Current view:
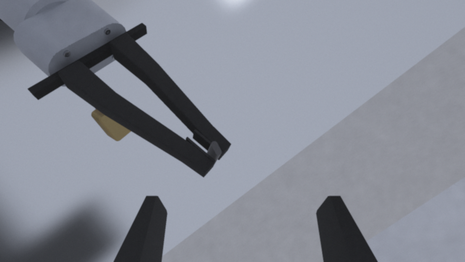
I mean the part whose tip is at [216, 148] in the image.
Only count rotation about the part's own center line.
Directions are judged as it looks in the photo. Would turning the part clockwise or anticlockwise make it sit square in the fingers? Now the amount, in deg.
23° anticlockwise

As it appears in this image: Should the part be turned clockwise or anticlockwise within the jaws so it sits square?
anticlockwise

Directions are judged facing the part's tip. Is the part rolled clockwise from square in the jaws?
yes

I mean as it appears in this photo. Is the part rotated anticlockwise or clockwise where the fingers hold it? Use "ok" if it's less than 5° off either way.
clockwise
